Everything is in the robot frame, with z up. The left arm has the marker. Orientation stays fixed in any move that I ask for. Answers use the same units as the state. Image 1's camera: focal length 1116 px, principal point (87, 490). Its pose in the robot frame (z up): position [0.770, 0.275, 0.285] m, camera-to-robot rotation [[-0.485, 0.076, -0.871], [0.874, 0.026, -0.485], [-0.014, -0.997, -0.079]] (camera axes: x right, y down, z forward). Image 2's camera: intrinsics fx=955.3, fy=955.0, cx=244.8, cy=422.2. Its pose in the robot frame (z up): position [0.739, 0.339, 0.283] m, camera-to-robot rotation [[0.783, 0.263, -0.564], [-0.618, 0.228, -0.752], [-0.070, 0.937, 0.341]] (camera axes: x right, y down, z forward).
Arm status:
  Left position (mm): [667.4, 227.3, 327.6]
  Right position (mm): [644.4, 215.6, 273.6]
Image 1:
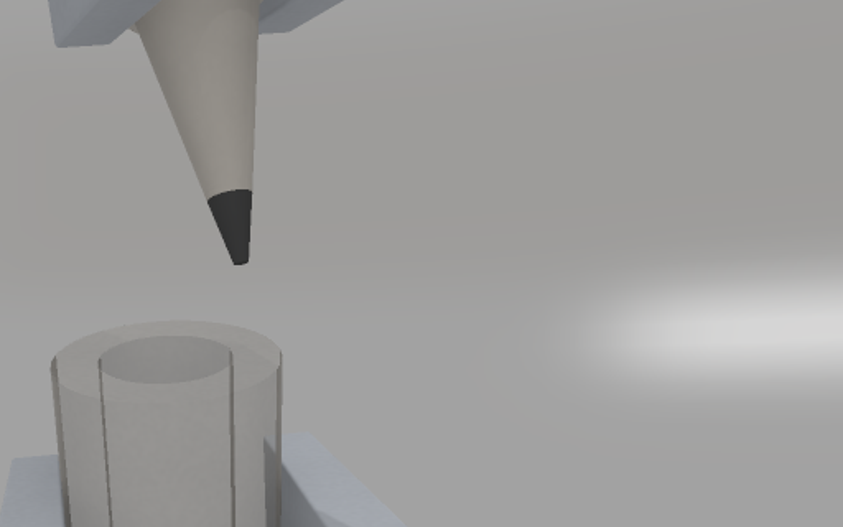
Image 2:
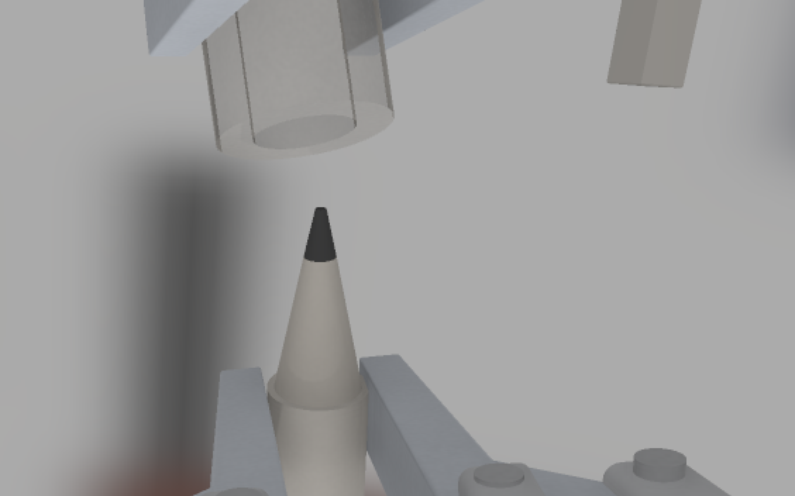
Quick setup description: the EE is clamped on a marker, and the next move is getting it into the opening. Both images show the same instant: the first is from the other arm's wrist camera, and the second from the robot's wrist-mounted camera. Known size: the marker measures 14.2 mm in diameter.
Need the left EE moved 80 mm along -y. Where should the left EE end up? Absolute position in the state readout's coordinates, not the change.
[667.4, 147.3, 327.6]
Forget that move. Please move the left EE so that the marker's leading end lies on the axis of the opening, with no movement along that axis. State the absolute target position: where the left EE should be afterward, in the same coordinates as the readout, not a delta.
[659.3, 215.2, 332.6]
